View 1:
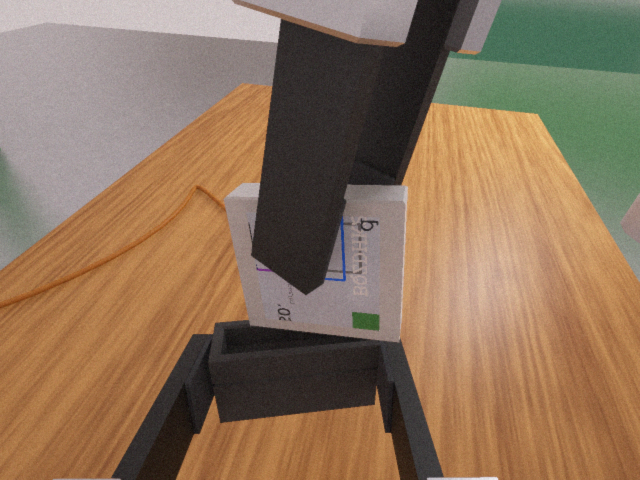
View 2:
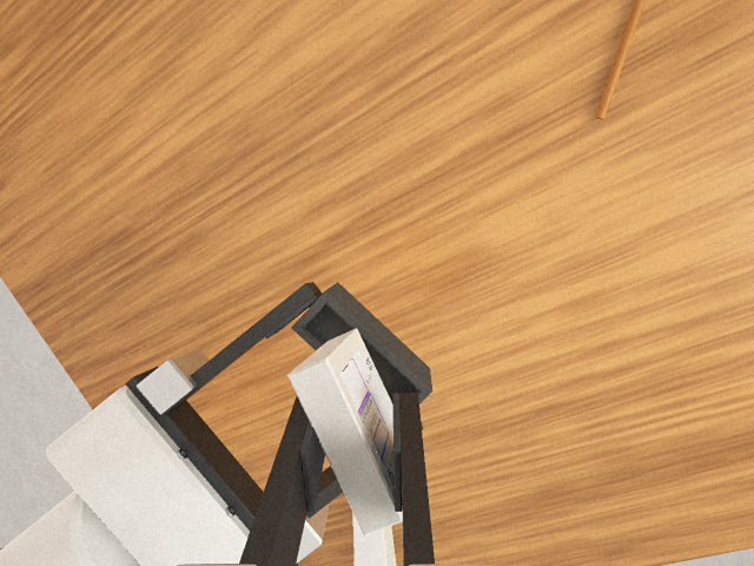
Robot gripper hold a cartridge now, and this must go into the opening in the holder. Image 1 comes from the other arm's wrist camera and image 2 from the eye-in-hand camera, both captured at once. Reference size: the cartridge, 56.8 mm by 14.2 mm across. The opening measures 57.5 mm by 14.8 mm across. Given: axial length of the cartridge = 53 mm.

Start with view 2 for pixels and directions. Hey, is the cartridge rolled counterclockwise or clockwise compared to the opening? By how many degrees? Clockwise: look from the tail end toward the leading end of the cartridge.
22° clockwise
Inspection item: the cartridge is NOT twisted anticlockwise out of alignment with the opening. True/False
True
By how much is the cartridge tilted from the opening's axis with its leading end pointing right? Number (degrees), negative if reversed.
3
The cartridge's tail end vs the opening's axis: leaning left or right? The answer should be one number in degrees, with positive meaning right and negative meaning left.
-3
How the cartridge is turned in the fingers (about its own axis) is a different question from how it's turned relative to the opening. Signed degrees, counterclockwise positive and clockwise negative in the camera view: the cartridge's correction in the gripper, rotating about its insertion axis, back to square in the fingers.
-24°
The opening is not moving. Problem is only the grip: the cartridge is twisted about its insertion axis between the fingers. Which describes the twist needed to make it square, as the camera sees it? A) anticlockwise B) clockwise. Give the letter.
B
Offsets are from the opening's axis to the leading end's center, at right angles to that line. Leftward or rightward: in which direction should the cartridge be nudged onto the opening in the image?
Leftward
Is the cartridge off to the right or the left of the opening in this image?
The right
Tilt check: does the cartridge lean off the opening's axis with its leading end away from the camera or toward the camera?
Away
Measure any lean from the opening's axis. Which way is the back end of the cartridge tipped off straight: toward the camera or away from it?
The back end is tipped toward the camera.
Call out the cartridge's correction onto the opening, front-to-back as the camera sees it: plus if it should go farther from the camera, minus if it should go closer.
-10.3 mm
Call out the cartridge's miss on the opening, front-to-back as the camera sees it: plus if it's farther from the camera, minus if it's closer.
+10.3 mm
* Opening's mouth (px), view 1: (294, 333)
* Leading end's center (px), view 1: (325, 322)
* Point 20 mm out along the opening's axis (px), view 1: (292, 292)
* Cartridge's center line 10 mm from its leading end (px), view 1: (323, 301)
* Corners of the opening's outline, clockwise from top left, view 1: (223, 327), (359, 315), (367, 338), (220, 353)
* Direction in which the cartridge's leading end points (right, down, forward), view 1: [0.07, 0.87, 0.49]
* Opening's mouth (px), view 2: (361, 359)
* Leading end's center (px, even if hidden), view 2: (370, 393)
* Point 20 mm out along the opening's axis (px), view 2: (355, 374)
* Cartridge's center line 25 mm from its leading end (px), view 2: (360, 415)
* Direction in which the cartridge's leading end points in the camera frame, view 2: [0.13, -0.10, 0.99]
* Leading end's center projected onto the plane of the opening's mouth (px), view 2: (372, 386)
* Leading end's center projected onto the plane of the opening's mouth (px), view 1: (325, 340)
